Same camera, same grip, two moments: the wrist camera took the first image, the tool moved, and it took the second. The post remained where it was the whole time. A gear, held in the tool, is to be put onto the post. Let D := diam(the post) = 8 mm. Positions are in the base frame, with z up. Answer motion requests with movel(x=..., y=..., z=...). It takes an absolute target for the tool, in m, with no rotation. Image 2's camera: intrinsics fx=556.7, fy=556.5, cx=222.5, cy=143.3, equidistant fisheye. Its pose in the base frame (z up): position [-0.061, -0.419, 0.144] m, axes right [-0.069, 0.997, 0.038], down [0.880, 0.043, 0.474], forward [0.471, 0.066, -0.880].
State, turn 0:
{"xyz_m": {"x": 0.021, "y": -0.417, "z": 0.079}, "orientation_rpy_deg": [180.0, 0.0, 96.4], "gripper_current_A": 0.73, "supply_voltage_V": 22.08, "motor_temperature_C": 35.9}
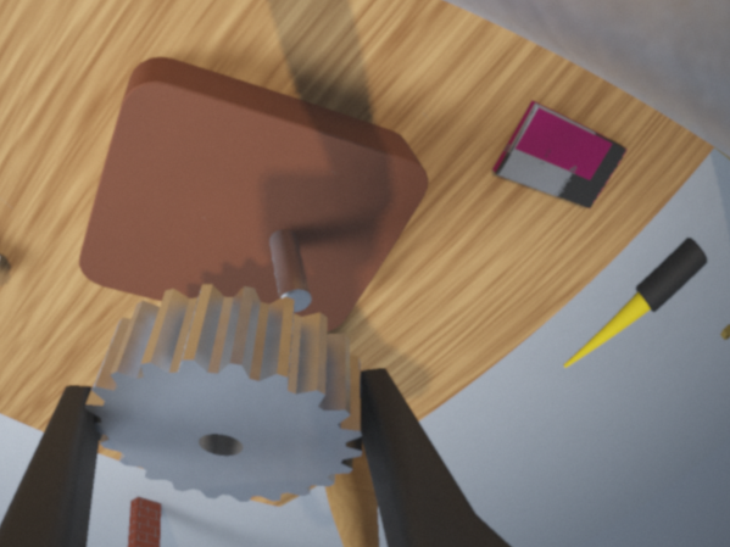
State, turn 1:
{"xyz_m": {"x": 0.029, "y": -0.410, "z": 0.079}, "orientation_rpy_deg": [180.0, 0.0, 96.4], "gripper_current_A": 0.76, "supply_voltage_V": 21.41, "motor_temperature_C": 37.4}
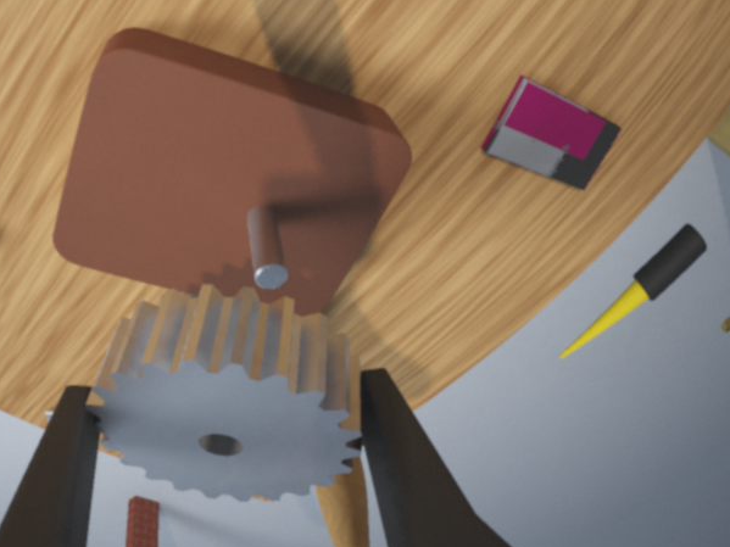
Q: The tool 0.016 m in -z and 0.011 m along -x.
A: movel(x=0.018, y=-0.410, z=0.063)
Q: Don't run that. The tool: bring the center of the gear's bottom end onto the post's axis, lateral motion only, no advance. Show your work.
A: Now at {"x": 0.029, "y": -0.410, "z": 0.079}
Move by {"x": -0.002, "y": 0.010, "z": 0.000}
x: 0.029 - 0.002 = 0.027
y: -0.410 + 0.010 = -0.400
z: 0.079 + 0.000 = 0.079
So: movel(x=0.027, y=-0.400, z=0.079)
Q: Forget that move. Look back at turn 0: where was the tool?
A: {"x": 0.021, "y": -0.417, "z": 0.079}
